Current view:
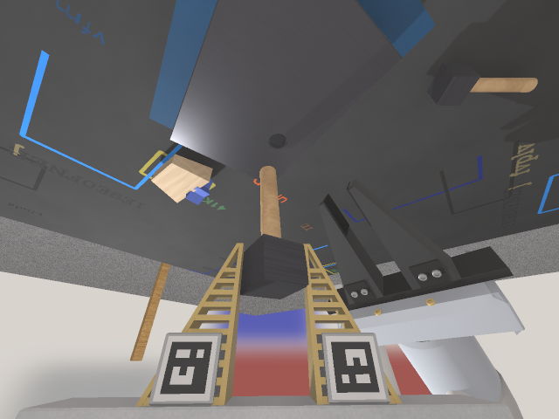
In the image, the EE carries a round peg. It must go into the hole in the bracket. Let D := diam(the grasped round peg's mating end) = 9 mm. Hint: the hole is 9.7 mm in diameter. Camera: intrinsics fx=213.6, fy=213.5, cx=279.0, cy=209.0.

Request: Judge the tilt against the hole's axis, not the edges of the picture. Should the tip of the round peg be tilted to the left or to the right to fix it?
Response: The tip should be tilted to the right.
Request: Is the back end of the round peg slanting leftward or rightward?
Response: It slants rightward.
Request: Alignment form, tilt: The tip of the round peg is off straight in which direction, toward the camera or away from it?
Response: The tip is off straight by 3° away from the camera.
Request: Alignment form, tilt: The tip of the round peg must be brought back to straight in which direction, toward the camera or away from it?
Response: The tip must be brought back 3° toward the camera.
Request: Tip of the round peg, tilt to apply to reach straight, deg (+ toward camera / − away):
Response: 3°
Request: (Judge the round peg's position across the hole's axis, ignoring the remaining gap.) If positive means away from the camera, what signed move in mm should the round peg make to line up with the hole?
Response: -12 mm
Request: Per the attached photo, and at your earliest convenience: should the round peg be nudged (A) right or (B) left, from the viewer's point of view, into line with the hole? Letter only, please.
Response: A
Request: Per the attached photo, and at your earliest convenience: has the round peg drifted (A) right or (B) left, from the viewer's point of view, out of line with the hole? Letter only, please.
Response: B
